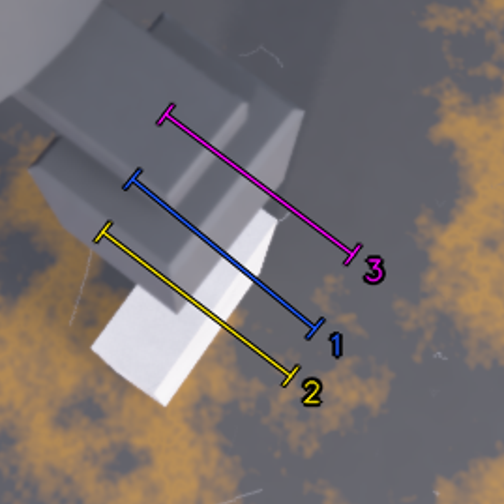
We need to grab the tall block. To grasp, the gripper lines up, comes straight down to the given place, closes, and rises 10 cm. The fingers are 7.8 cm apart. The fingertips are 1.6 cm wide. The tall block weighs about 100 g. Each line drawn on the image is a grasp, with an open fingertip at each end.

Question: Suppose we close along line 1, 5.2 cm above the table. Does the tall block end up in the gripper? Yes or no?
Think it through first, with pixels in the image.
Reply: Open fingertips: (132, 179) and (315, 328)
Way in: clear.
The fingers overlap it by 2.8 cm from their tips.
Width at the pads: 2.3 cm
Once gripped, the pads press on it head-on.
Weight: about 100 g
Center of mass: (187, 304), 1.9 cm horizontally from the middle of where it's gripped
The pads can hold that.
Answer: Yes
